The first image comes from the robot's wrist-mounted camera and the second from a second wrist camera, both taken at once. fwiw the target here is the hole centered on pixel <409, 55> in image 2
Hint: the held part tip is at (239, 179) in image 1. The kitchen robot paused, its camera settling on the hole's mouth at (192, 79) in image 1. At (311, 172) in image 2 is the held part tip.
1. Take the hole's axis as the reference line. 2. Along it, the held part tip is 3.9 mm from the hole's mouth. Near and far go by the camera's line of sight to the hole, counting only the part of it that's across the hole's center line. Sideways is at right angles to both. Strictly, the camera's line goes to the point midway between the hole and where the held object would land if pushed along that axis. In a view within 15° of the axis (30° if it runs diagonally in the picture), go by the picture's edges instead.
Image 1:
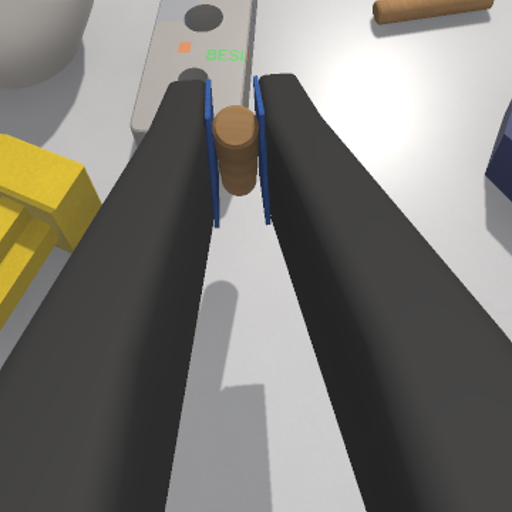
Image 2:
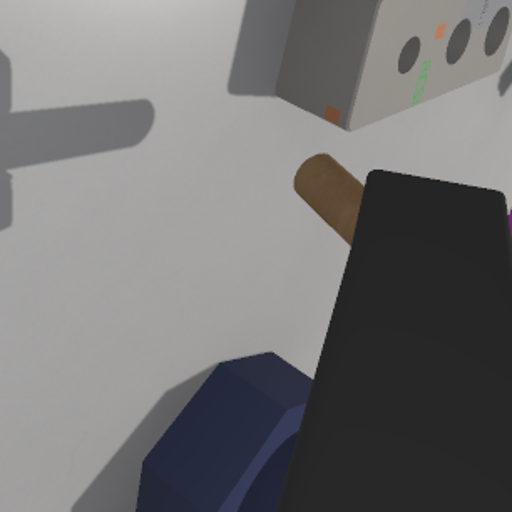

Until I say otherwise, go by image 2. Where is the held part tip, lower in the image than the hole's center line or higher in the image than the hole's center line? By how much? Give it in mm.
Lower, 28.3 mm
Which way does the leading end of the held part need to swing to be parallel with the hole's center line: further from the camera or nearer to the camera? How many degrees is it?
Nearer, 13°
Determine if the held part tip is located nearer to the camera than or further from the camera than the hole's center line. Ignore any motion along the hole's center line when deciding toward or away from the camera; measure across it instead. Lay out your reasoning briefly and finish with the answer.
Image 2: leading end at (311, 172), hole at (409, 55)
Image 1: leading end at (239, 179), hole at (192, 79)
Let g be the gap along the axis, d the offset away from image 2's camera, and s the offset downward in image 2
s ≈ 28.3 mm
In image 2 it looks -7.8 mm out along the axis: 0.9 g + 0.43 d - 0.04 s = -7.8
In image 1 it looks 6.7 mm across the axis (right is positive): 0.64 d + 0.77 s = 6.7
Solving: g = 3.9 mm, d = -23.6 mm
Final answer: Nearer
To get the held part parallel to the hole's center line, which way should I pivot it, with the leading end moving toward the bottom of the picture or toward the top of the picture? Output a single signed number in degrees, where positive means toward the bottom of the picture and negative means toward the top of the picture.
9
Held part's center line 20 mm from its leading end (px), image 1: (237, 155)
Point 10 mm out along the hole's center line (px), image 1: (188, 56)
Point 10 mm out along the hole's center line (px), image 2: (447, 71)
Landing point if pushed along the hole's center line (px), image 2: (295, 163)
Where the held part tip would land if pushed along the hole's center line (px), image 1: (240, 187)
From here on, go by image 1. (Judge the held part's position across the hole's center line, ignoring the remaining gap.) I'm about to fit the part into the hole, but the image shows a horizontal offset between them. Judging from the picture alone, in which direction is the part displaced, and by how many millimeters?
Right, 8.1 mm.
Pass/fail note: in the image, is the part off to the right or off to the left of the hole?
Off to the right
